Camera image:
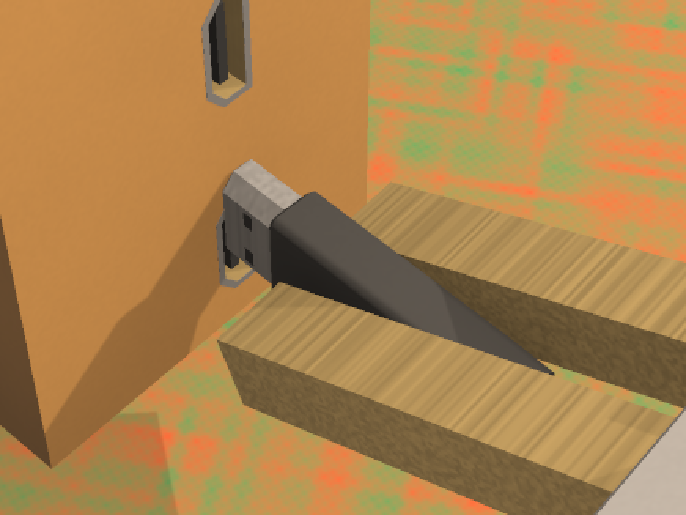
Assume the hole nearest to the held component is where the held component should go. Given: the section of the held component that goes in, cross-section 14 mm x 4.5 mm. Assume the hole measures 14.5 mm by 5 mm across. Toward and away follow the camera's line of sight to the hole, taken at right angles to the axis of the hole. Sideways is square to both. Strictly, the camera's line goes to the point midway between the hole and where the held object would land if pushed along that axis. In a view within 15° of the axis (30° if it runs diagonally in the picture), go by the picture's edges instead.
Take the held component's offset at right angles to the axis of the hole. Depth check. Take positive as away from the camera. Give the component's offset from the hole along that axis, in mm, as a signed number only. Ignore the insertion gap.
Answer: -5.0
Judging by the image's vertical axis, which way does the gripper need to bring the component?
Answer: Down
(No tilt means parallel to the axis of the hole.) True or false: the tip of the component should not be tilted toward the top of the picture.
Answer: True
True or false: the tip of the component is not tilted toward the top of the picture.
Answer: False
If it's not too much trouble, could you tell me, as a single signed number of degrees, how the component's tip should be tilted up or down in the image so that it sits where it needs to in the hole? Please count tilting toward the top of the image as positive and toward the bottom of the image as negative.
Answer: -2°
